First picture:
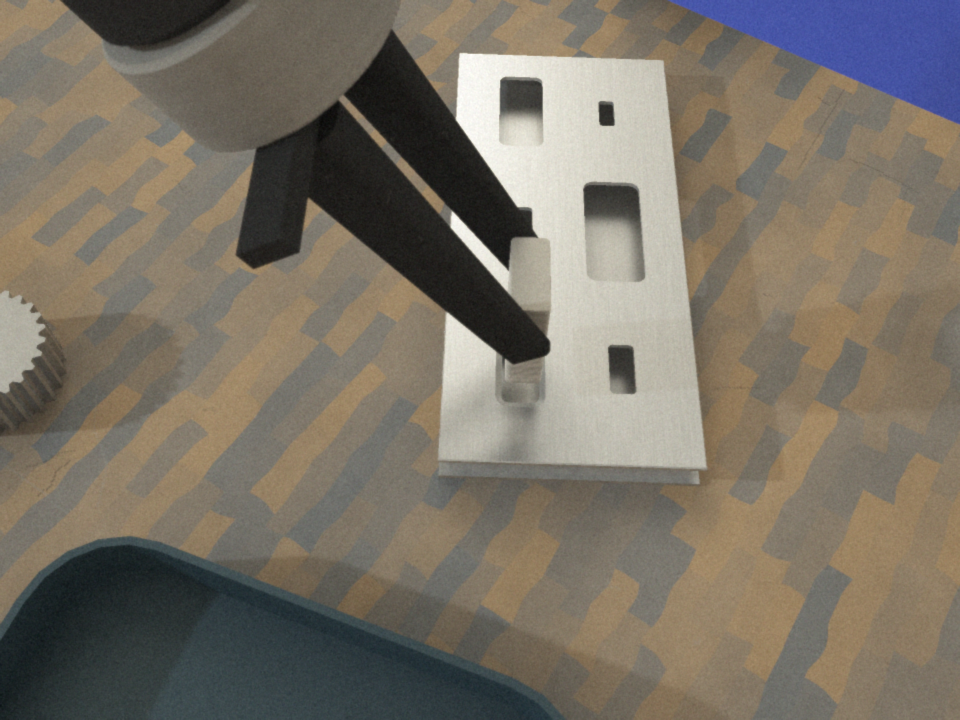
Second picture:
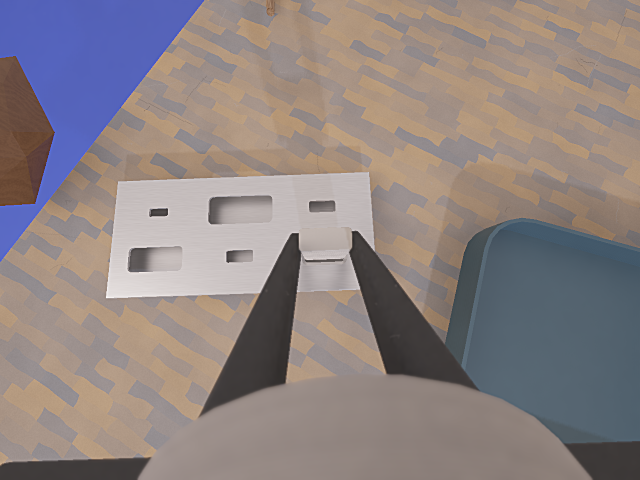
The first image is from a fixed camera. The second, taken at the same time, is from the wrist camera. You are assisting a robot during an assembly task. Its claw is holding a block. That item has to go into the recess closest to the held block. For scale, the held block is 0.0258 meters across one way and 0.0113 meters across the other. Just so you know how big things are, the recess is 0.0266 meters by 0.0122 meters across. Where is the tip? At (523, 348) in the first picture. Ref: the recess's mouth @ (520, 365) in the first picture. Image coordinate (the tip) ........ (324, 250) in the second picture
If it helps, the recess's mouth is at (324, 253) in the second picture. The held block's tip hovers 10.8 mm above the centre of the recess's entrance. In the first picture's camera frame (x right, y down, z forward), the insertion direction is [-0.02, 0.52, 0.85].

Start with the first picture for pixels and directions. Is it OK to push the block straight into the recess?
Yes. It's lined up and straight, so push it straight in.
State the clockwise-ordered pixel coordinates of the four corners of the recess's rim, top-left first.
(502, 330), (538, 332), (539, 402), (501, 400)
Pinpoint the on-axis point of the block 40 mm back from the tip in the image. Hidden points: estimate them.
(530, 273)
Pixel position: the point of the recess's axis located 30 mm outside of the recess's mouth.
(526, 314)
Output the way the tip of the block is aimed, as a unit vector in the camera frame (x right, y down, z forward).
[-0.01, 0.52, 0.85]
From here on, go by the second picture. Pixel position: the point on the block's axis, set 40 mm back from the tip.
(325, 239)
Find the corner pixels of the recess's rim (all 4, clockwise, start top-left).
(304, 245), (343, 243), (344, 261), (304, 262)
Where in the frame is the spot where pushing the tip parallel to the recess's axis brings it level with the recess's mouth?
(324, 252)
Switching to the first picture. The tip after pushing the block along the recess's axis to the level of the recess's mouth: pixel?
(520, 365)
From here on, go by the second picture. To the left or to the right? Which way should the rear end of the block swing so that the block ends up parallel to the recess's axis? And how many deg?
0°
